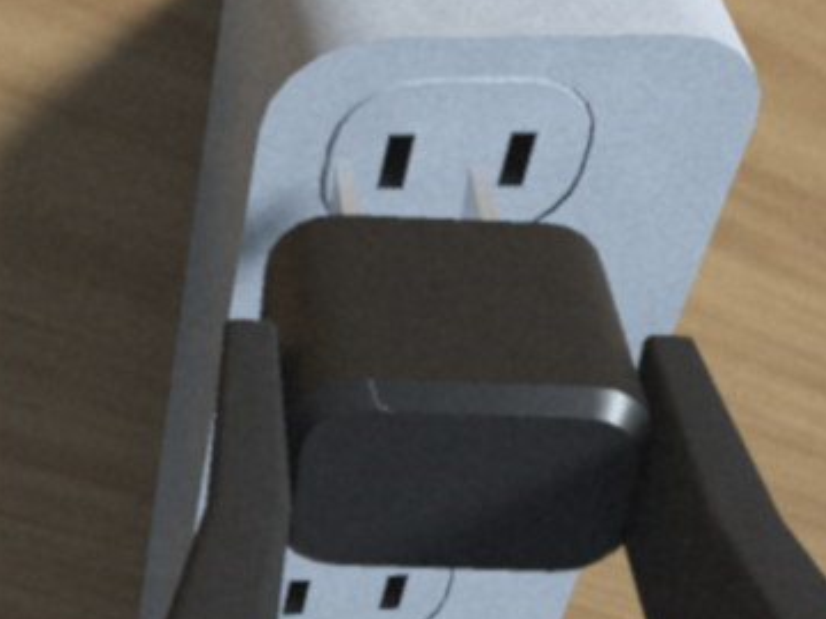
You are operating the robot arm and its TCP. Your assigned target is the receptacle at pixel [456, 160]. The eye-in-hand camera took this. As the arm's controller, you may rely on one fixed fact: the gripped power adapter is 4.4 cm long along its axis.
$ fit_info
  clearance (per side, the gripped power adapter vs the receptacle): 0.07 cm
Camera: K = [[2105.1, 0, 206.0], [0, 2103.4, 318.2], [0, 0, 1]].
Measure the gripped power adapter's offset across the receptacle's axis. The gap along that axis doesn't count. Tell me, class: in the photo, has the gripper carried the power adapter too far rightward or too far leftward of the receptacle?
It has carried it too far leftward.
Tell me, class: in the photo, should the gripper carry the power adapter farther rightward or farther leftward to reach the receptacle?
It should carry it farther rightward.
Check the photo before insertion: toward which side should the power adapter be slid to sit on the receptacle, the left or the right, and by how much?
The right, 5.5 mm
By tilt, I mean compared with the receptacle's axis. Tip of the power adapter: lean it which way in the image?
Left
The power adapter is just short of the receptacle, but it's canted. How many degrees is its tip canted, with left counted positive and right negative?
-3°
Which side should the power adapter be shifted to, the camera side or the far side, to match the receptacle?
The far side, 8.9 mm.
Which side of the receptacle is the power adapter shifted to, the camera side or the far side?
The camera side, 8.9 mm.
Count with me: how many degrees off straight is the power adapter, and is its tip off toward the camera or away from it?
13 degrees, away from the camera.
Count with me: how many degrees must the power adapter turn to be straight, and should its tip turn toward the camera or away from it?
13 degrees, toward the camera.
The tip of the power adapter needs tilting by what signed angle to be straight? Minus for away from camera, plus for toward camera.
+13°
